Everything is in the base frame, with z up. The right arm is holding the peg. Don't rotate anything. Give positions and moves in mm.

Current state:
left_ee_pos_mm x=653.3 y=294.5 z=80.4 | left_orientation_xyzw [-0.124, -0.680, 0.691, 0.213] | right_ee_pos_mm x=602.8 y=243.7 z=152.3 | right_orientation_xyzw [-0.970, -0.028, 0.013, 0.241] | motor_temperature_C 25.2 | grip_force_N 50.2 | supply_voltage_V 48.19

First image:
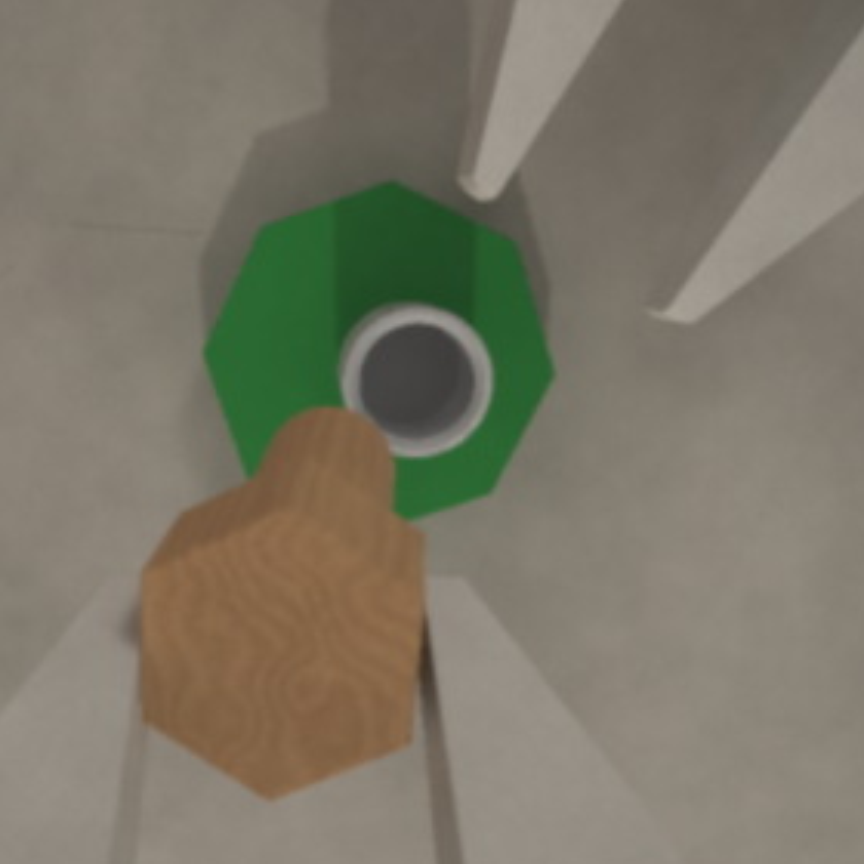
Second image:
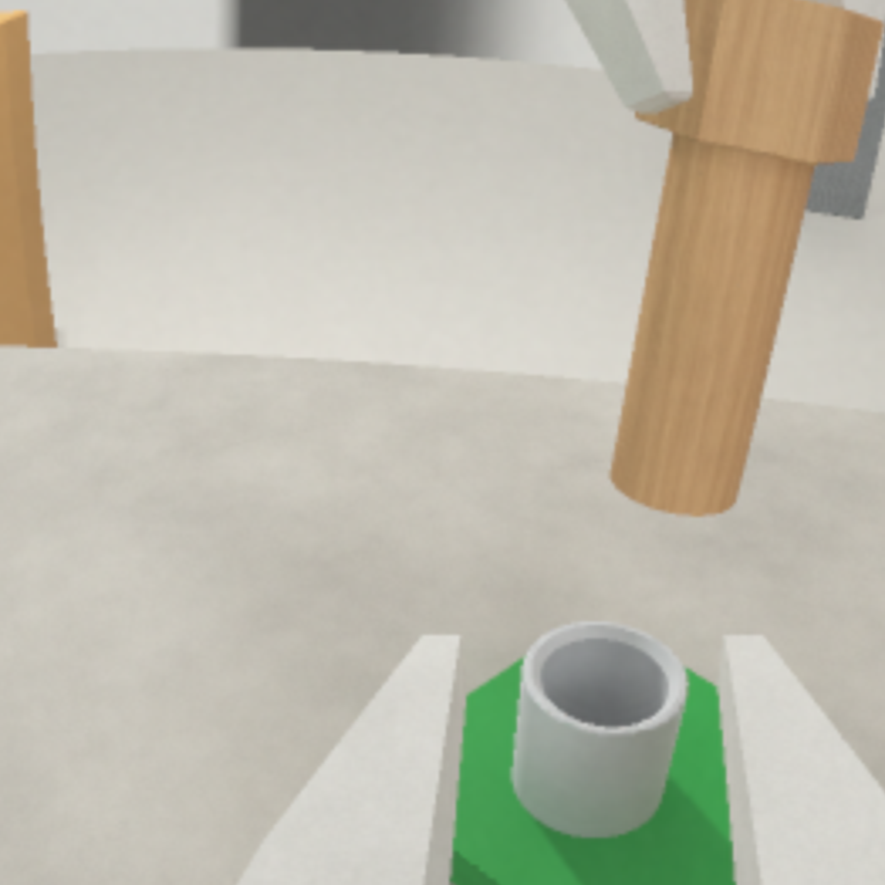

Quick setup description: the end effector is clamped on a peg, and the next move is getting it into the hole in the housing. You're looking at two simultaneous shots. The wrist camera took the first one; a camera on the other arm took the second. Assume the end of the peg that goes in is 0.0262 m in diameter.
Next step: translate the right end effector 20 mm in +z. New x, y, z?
x=602.8 y=243.7 z=172.3
